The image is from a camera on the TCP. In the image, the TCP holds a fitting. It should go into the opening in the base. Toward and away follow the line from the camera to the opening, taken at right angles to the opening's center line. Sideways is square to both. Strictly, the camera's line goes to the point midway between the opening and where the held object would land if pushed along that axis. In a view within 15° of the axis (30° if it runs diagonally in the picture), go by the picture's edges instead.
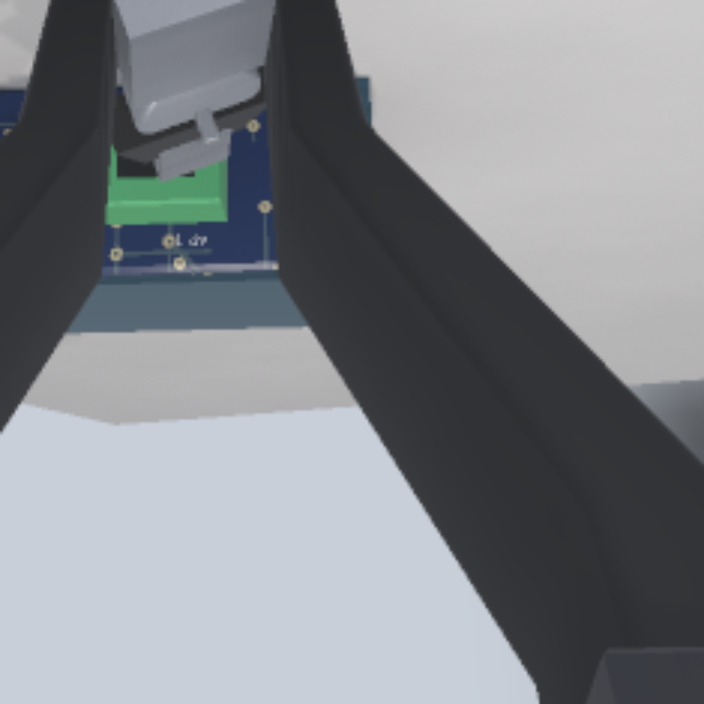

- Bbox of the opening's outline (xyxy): [116, 125, 195, 178]
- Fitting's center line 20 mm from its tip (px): (189, 94)
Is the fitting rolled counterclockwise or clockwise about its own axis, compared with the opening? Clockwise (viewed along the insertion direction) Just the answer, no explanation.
Counterclockwise
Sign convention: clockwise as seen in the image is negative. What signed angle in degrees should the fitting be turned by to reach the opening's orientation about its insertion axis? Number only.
-20
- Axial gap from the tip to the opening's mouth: 0.7 mm
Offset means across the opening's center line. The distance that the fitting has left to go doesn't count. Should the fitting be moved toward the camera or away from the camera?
away from the camera
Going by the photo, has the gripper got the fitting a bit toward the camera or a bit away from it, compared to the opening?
A bit toward the camera, 1.7 mm.
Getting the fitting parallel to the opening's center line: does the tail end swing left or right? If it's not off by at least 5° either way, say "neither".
Left
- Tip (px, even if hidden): (187, 151)
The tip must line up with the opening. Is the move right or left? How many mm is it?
3.5 mm left
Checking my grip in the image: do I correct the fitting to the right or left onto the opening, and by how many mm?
Left, 3.5 mm
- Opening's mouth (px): (156, 151)
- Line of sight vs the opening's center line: 19°
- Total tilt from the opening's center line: 7°
